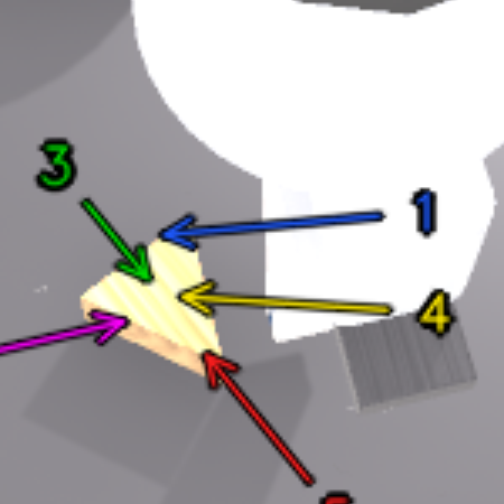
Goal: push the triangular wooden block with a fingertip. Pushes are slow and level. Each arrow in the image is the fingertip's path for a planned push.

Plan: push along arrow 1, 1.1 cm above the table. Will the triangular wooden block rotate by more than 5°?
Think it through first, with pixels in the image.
The push goes from (379, 216) to (165, 234).
In the image, it goes mostly left.
The center of mass is at (164, 303). Projected to the push's height, it's at (164, 298).
The push's line passes above the center of mass.
Pushing left, above the center of mass, turns it counterclockwise.
Answer: Yes.
